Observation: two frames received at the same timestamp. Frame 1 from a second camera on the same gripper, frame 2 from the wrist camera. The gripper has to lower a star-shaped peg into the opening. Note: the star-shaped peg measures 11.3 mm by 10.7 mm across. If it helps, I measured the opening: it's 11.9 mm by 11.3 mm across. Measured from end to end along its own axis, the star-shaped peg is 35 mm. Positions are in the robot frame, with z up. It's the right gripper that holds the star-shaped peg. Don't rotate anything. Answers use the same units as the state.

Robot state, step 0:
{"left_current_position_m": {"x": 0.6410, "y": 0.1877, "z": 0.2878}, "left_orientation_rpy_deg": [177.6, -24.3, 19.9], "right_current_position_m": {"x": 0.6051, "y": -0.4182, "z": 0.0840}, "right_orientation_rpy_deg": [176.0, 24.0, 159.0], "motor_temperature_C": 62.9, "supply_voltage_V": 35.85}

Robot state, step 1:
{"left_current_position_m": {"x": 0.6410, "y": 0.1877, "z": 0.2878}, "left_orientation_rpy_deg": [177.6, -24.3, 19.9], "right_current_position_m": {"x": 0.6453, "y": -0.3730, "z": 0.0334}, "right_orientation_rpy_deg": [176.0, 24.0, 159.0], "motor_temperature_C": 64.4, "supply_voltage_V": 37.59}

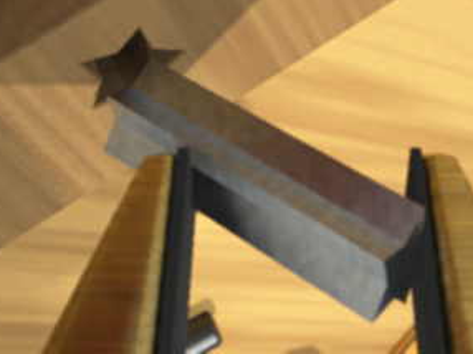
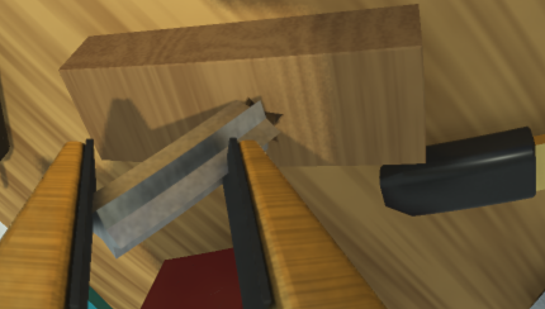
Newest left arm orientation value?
[177.6, -24.3, 19.9]

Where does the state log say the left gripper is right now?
{"x": 0.6410, "y": 0.1877, "z": 0.2878}

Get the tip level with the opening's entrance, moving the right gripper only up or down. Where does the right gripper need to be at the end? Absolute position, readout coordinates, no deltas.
{"x": 0.6453, "y": -0.3730, "z": 0.0307}
